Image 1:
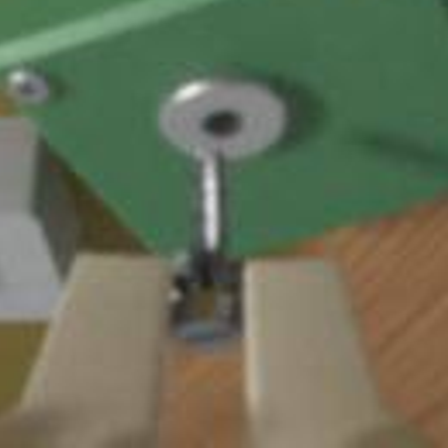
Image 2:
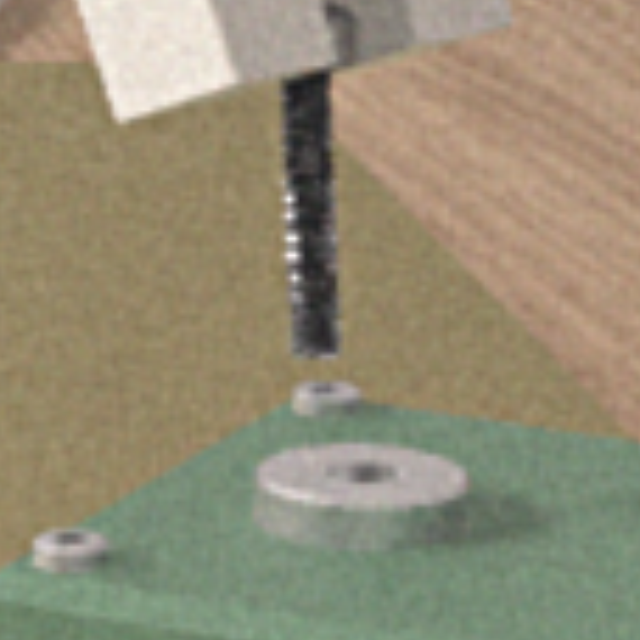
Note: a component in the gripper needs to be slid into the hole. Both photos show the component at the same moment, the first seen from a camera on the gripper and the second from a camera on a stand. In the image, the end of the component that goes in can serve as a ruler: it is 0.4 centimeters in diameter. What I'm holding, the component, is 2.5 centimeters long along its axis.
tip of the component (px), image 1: (210,160)
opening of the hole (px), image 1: (223,124)
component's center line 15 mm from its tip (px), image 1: (208,261)
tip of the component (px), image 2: (316,353)
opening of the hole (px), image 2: (362,472)
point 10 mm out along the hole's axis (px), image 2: (367,339)
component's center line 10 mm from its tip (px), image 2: (310,218)
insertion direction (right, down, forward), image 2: [-0.05, 0.92, 0.39]
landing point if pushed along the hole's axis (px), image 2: (313,466)
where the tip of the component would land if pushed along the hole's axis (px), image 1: (208,108)
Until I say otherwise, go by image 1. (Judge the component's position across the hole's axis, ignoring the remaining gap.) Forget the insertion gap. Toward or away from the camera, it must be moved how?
Away from the camera
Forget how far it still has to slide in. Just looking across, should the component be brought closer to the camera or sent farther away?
farther away
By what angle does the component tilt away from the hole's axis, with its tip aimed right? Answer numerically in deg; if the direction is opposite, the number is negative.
2.8
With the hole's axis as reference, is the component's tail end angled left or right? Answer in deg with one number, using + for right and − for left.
-2.8
